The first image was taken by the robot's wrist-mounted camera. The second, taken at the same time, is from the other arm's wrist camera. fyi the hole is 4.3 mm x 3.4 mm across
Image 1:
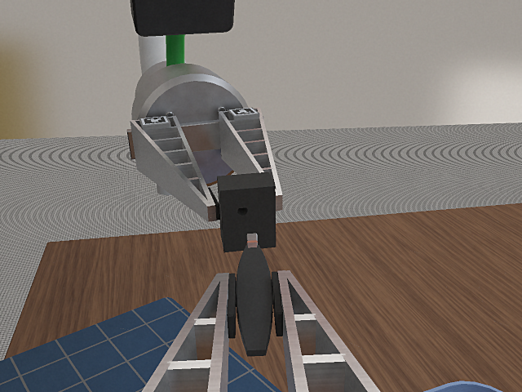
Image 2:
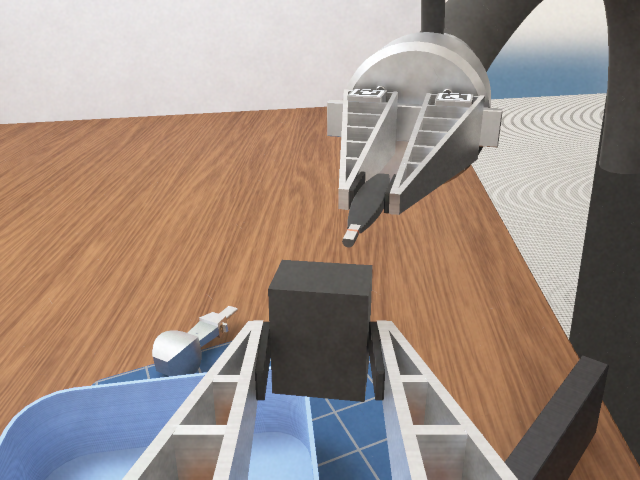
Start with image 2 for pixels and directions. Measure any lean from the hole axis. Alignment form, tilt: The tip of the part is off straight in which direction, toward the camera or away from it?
The tip is off straight by 4° away from the camera.
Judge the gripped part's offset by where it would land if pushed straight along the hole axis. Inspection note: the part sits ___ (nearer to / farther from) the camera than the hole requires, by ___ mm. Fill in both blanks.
Nearer to, 3.6 mm
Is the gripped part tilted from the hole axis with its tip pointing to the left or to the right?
left
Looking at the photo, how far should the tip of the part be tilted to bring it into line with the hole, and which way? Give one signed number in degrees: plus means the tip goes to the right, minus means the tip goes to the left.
7°
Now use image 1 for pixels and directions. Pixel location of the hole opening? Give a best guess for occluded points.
(242, 210)
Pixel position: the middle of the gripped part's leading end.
(252, 235)
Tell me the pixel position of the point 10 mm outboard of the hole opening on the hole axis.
(245, 221)
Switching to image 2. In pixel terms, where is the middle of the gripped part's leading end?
(348, 242)
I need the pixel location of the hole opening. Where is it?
(336, 298)
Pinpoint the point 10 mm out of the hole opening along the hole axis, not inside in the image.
(341, 280)
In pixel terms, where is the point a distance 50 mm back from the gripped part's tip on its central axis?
(378, 185)
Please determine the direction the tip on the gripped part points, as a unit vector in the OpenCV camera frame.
[-0.27, 0.42, -0.87]
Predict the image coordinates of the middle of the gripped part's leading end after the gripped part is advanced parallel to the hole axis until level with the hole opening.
(337, 285)
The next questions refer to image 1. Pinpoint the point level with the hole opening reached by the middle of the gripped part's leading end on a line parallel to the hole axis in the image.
(242, 203)
